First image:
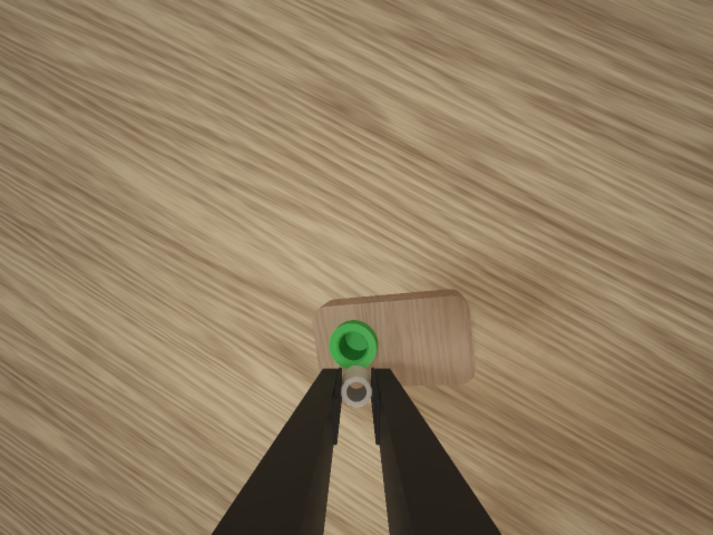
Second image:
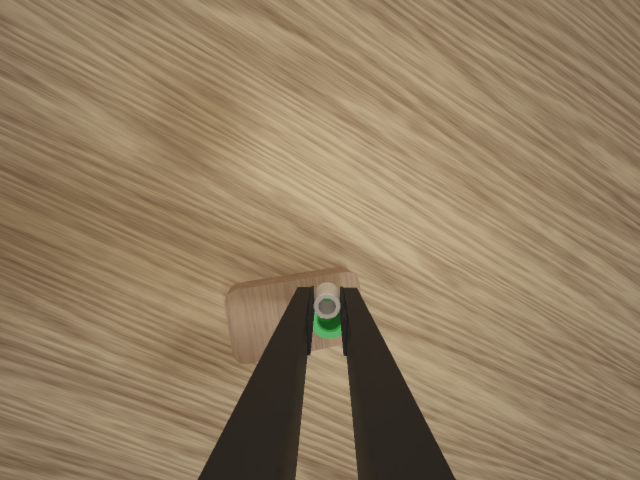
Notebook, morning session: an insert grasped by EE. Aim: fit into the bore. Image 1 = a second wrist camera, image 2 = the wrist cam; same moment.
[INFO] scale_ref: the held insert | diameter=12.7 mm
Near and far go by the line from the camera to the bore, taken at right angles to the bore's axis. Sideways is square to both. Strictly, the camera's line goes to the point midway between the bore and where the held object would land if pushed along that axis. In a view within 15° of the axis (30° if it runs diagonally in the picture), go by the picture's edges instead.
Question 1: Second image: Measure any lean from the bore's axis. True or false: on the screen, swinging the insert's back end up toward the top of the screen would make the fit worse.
False

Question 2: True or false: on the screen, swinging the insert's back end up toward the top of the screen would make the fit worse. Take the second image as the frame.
False

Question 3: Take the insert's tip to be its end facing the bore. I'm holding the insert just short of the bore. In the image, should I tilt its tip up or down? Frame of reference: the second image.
Down

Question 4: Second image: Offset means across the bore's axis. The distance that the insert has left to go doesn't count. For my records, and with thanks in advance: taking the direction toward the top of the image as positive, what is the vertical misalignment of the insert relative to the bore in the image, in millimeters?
+14 mm

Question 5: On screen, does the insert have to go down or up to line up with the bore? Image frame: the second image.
Down

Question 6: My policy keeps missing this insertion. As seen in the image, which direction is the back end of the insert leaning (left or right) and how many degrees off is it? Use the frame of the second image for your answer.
Left, 11 degrees

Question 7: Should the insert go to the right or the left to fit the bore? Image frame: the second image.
It should go to the right.

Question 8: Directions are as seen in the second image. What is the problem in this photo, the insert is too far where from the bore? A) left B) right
A
